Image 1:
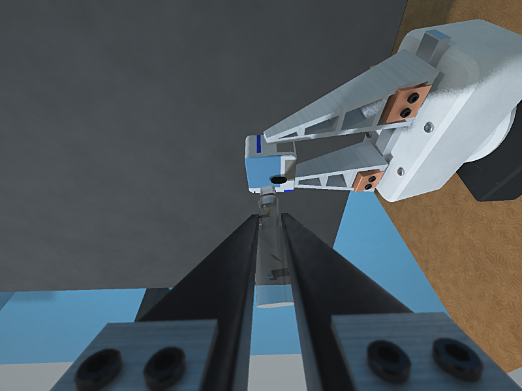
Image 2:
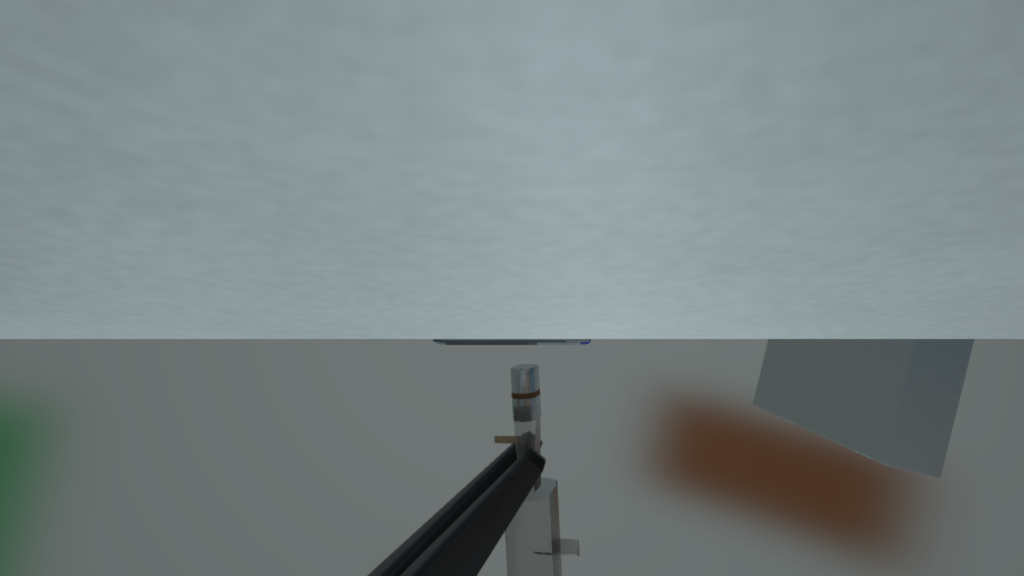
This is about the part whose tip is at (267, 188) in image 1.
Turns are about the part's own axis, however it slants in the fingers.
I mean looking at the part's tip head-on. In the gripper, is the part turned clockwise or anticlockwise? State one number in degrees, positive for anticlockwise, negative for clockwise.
-16.6
